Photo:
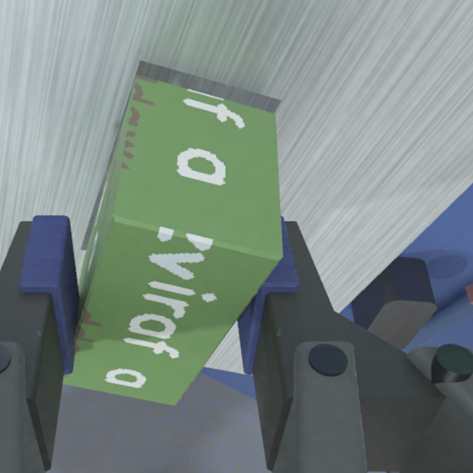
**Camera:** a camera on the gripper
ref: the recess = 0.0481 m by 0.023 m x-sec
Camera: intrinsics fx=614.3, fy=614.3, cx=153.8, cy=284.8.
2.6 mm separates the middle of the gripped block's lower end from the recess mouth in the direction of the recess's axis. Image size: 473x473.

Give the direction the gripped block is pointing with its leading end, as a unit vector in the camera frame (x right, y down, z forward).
[0.08, -0.81, 0.59]
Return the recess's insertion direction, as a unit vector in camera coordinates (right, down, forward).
[0.05, -0.82, 0.57]
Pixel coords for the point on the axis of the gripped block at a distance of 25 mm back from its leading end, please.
(153, 310)
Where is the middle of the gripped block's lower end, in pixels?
(165, 196)
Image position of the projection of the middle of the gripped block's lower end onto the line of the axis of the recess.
(165, 196)
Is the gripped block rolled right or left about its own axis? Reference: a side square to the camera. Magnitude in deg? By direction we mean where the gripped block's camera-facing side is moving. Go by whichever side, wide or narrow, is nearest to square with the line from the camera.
right, 12°
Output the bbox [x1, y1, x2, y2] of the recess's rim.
[80, 60, 281, 271]
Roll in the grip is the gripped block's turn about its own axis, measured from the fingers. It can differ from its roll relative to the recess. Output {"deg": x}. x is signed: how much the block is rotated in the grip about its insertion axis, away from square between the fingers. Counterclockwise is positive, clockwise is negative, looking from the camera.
{"deg": -15}
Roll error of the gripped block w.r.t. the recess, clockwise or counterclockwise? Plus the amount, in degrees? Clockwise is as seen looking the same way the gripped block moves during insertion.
counterclockwise, 1°
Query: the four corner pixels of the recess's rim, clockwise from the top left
(140, 60), (281, 100), (184, 271), (80, 249)
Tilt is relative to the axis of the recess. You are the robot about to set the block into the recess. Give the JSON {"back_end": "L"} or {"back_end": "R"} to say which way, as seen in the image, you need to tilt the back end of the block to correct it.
{"back_end": "R"}
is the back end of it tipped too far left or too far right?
left
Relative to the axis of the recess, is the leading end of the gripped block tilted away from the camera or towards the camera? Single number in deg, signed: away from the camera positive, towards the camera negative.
1
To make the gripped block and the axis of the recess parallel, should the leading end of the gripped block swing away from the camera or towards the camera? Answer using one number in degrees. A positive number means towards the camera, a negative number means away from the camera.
1
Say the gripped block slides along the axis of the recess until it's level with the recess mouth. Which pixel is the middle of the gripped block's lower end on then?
(165, 186)
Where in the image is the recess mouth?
(166, 186)
